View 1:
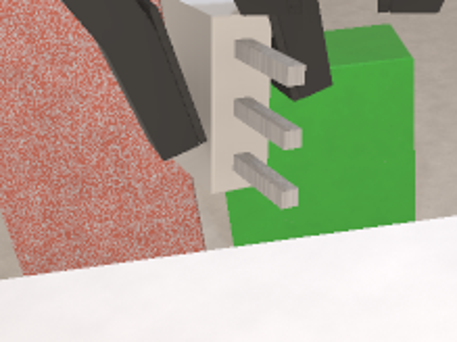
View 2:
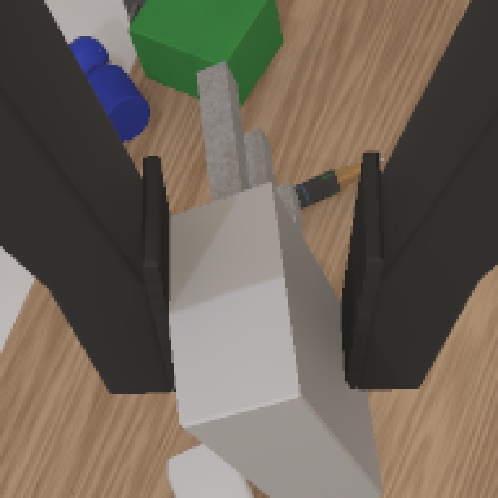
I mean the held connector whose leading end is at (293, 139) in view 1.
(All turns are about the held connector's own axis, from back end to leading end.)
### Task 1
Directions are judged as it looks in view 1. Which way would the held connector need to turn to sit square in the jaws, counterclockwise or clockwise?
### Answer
counterclockwise

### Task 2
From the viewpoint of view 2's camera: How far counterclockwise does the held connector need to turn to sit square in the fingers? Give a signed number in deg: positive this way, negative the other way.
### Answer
-19.4

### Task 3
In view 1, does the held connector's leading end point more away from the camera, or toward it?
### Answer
toward
